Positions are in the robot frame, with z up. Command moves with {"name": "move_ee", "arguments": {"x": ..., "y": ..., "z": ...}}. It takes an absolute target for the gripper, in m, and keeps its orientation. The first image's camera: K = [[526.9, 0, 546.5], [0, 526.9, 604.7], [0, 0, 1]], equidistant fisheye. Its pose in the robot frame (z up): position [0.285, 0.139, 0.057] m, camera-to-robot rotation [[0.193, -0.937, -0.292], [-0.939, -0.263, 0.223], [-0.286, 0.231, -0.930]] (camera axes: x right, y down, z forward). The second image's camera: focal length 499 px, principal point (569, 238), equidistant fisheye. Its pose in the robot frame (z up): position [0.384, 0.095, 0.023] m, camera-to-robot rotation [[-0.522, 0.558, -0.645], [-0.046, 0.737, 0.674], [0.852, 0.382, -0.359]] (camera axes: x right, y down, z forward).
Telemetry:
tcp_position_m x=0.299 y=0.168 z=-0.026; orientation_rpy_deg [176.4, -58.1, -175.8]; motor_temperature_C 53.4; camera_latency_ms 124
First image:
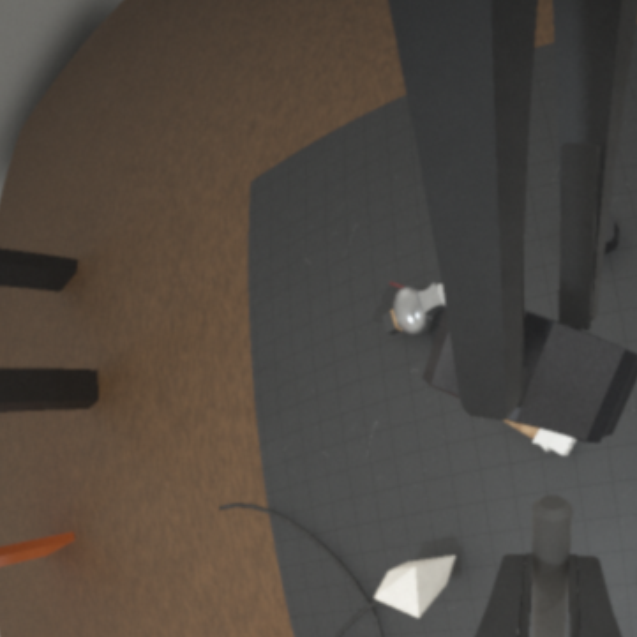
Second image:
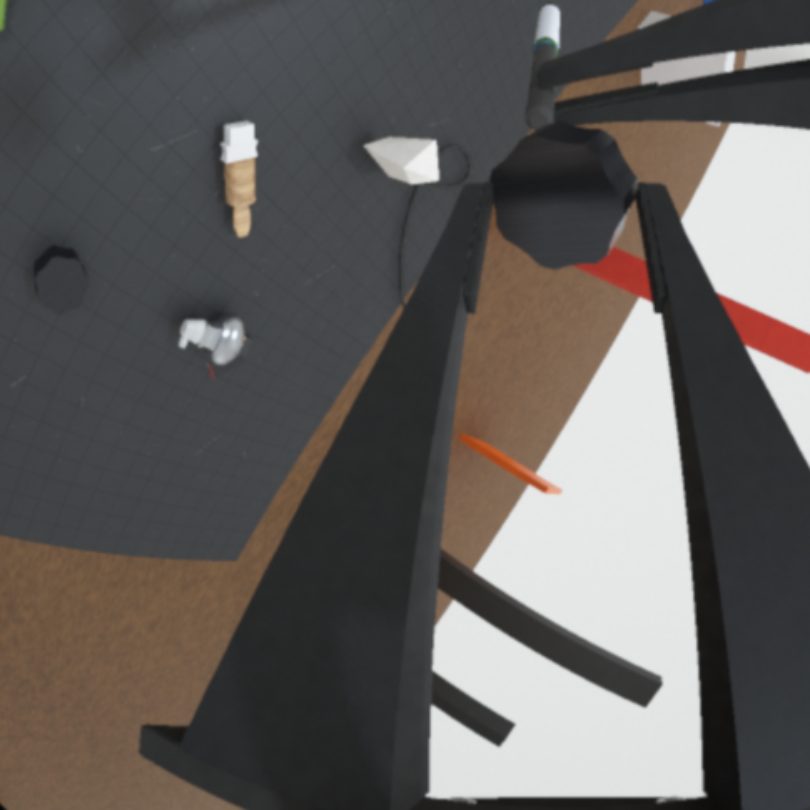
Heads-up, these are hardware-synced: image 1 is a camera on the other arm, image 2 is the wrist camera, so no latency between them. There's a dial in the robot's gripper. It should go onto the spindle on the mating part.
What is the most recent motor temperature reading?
53.4 C
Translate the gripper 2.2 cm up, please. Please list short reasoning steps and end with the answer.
Now at x=0.299 y=0.168 z=-0.026
Move by x=0.000 y=0.000 z=0.022
x: 0.299 + 0.000 = 0.299
y: 0.168 + 0.000 = 0.168
z: -0.026 + 0.022 = -0.004
Answer: {"name": "move_ee", "arguments": {"x": 0.299, "y": 0.168, "z": -0.004}}
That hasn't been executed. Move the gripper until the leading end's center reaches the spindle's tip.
{"name": "move_ee", "arguments": {"x": 0.281, "y": 0.165, "z": -0.050}}
